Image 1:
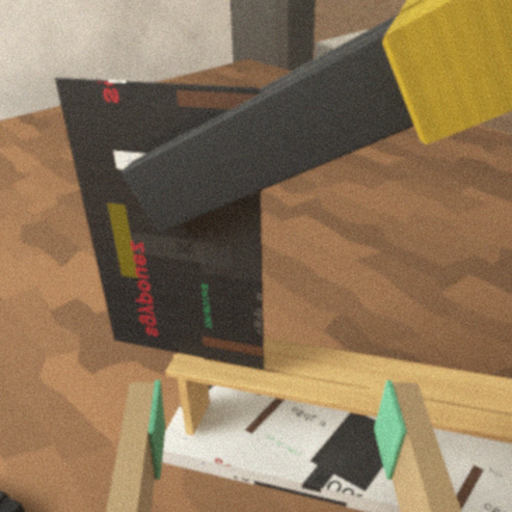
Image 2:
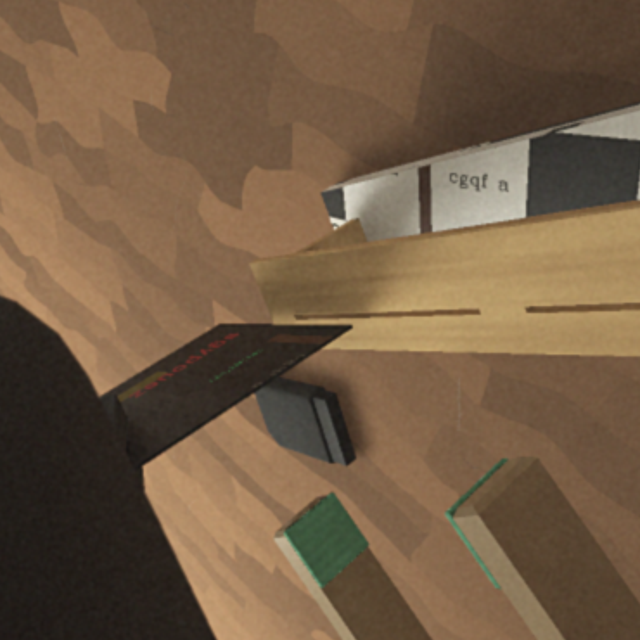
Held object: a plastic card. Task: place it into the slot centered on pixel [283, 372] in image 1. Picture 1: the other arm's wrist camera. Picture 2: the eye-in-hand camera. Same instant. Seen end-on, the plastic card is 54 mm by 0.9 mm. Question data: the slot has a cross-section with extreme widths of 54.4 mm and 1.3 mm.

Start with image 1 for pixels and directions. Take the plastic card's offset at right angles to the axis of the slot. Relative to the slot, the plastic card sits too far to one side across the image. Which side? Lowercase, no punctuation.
left
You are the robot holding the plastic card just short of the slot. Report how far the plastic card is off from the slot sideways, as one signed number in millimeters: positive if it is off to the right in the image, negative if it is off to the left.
-31 mm
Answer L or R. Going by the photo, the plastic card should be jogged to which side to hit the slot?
R
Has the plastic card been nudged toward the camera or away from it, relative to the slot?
Away from it
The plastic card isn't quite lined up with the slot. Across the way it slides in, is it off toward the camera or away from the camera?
away
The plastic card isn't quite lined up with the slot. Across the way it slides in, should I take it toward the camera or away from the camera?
toward
